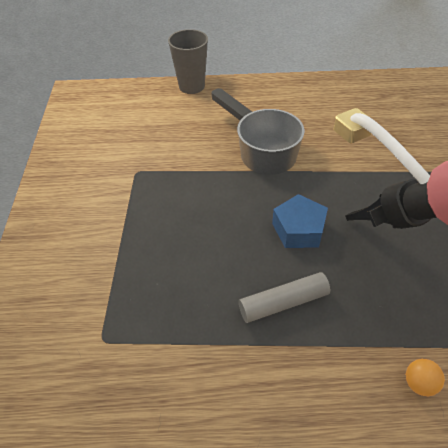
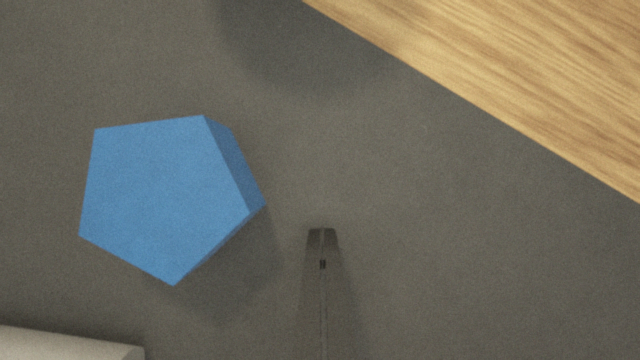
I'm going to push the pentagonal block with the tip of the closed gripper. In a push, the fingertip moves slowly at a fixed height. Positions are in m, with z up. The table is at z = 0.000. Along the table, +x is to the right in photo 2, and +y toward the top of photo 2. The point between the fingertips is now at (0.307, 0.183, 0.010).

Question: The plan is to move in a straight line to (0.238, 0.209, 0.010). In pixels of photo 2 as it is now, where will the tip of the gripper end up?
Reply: (199, 186)

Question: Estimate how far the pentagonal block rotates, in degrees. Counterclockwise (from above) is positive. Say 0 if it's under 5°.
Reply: 10

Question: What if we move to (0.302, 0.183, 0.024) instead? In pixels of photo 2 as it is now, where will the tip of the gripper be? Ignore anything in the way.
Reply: (312, 240)

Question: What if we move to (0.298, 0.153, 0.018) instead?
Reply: (305, 291)
